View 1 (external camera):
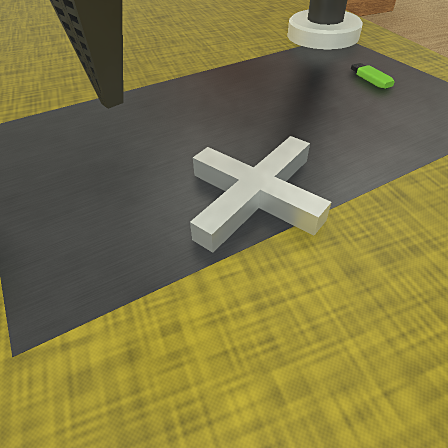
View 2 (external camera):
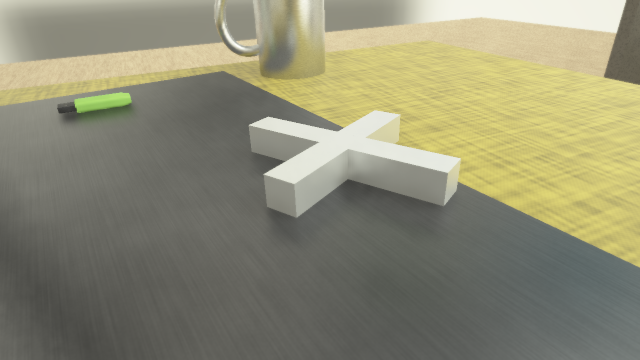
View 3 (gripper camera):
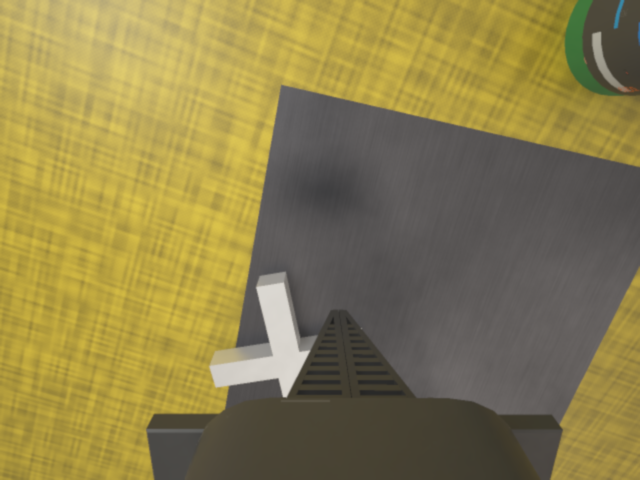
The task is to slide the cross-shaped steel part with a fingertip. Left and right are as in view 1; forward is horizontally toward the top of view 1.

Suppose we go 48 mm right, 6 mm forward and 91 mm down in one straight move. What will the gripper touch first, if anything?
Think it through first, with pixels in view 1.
Path of the gripper's tip: (112, 103) to (221, 227)
Height above the table: 85 mm to -6 mm
After 79 mm, a finger hits the cross-shaped steel part at (211, 204).
Answer: The cross-shaped steel part
